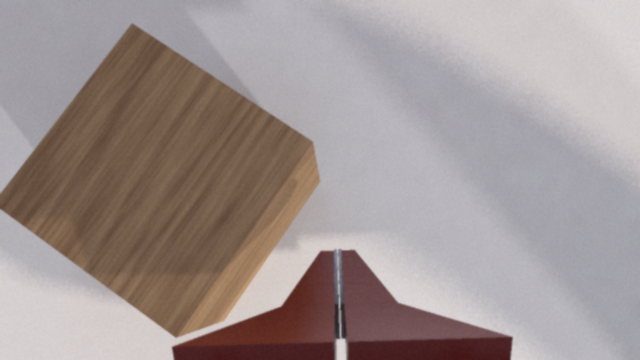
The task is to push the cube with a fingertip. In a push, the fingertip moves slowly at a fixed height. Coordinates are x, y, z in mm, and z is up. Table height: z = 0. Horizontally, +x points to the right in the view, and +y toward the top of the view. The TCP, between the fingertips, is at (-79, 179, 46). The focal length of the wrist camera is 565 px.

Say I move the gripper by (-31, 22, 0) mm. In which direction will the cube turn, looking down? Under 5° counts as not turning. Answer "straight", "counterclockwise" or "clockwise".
counterclockwise
